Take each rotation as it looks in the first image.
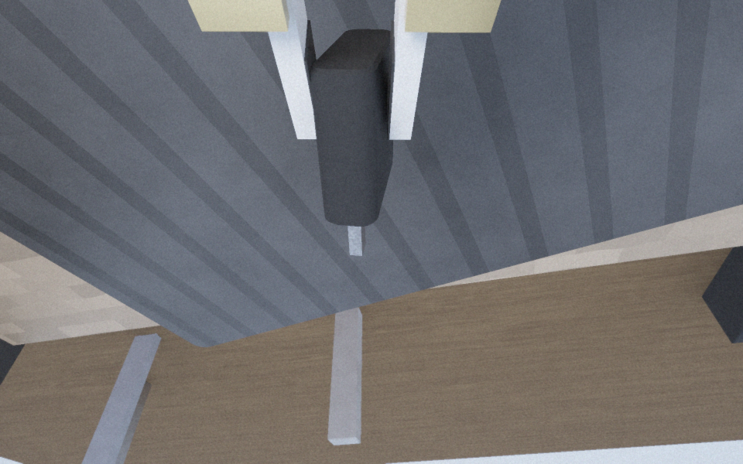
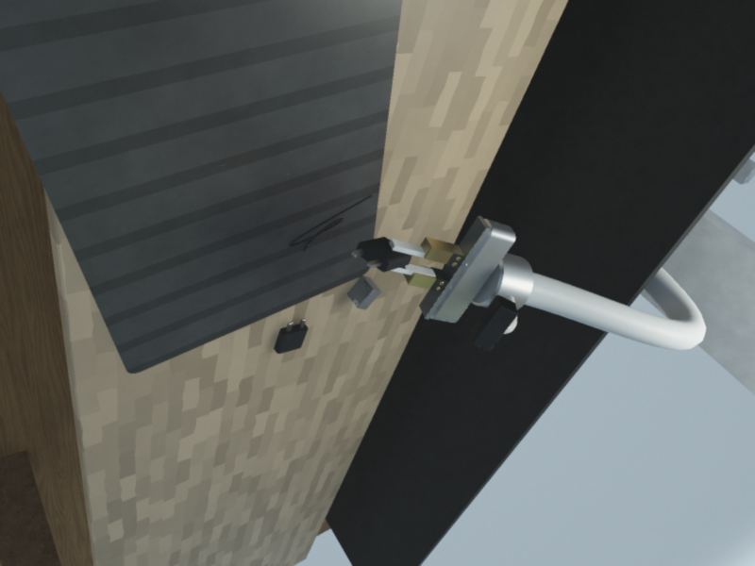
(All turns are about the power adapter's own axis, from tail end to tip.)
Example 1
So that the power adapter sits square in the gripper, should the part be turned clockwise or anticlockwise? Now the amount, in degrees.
9° anticlockwise

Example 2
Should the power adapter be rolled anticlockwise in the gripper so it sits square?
Yes
